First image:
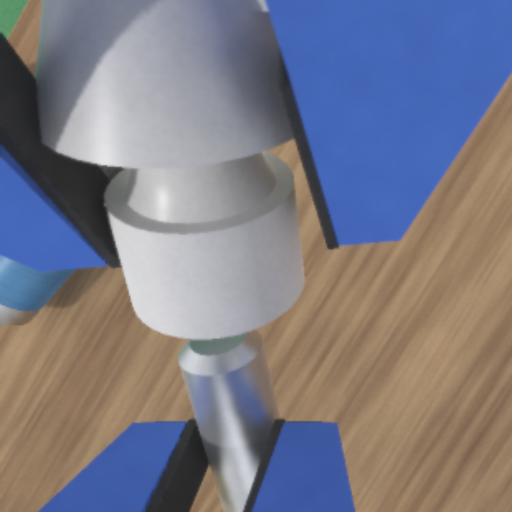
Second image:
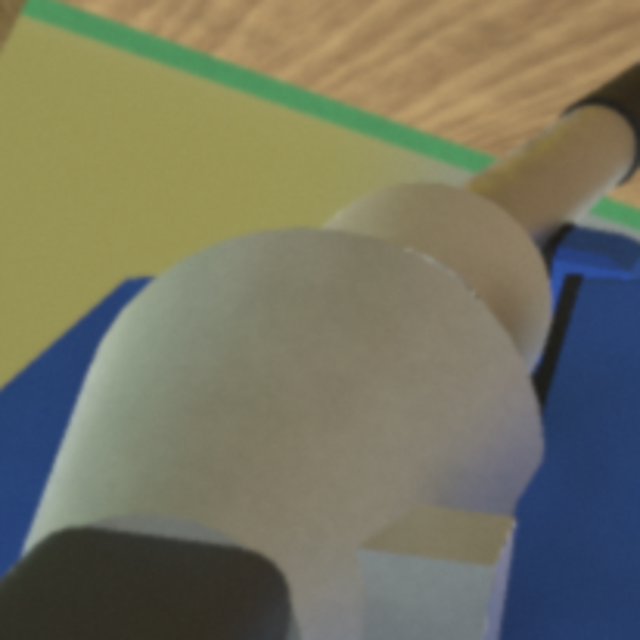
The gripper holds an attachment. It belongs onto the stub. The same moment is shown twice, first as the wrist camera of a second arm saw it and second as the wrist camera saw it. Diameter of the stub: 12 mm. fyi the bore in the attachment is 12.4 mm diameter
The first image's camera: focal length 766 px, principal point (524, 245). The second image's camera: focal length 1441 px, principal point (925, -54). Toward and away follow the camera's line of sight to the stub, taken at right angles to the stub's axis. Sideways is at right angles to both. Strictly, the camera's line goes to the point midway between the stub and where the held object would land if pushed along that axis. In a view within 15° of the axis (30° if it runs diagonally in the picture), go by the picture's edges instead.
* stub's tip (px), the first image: (218, 338)
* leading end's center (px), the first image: (221, 286)
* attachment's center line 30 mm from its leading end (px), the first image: (184, 88)
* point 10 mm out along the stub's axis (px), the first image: (203, 282)
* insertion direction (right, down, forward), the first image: [0.00, 0.85, 0.52]
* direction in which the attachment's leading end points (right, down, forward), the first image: [-0.08, 0.82, 0.57]
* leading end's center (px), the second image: (426, 302)
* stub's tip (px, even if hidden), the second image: (436, 272)
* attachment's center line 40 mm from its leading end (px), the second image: (244, 533)
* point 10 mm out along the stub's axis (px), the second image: (397, 304)
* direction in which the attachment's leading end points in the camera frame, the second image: [-0.05, -0.13, 0.99]
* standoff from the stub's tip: 9.0 mm
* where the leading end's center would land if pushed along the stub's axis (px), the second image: (459, 274)
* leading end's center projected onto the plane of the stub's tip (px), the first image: (234, 337)

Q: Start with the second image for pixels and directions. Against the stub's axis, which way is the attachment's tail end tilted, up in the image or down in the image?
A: down

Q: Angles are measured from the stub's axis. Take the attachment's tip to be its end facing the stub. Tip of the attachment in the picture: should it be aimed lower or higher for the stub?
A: lower

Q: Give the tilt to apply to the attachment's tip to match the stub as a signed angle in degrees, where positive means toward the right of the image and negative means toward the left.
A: +4°

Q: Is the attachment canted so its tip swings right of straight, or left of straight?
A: Left

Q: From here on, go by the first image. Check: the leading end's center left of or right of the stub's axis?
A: right

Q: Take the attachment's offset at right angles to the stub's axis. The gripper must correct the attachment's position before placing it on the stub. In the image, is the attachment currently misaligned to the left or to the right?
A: To the right

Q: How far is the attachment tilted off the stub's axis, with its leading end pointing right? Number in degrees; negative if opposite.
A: -3
